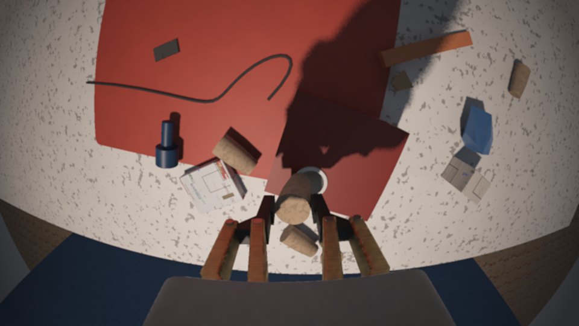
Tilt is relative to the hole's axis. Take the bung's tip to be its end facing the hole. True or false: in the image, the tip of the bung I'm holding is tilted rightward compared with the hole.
True

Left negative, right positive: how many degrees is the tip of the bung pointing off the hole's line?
6.5°

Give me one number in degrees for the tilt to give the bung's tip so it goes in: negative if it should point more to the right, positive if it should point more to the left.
+6.5°

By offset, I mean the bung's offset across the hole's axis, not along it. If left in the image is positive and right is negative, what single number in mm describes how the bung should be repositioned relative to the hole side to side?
-8.7 mm

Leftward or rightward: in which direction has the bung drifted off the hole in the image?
Leftward

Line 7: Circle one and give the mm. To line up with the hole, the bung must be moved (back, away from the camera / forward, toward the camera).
Back, away from the camera, 2.9 mm

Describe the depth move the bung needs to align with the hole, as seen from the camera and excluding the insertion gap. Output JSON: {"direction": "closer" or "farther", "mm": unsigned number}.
{"direction": "farther", "mm": 2.9}
